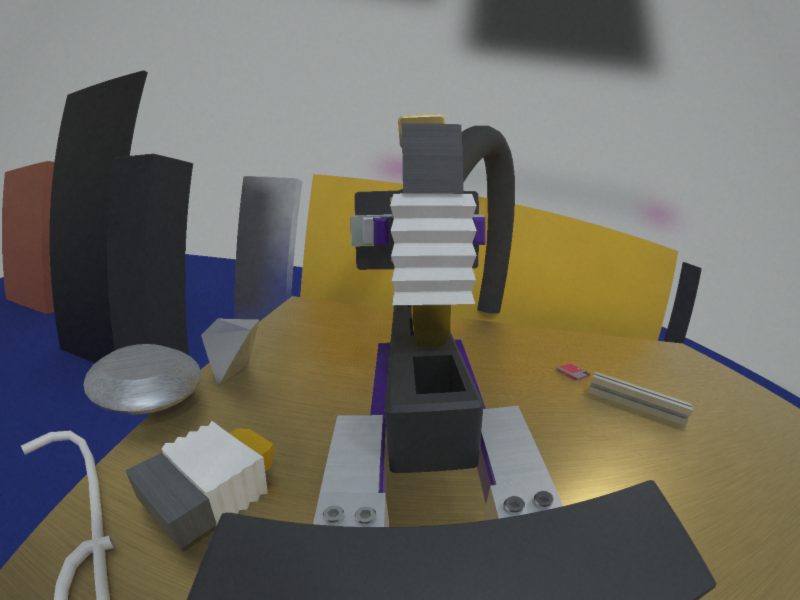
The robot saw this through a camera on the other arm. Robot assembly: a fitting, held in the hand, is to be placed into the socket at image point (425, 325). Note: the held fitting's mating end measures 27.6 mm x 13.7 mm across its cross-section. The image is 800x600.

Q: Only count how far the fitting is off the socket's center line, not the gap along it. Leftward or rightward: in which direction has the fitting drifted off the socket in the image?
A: Rightward

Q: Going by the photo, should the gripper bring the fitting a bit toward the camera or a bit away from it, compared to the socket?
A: A bit away from the camera, 18 mm.

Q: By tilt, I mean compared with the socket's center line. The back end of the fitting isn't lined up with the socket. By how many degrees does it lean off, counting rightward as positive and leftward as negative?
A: +2°

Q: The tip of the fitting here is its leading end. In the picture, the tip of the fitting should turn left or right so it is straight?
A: right

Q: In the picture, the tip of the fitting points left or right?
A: left
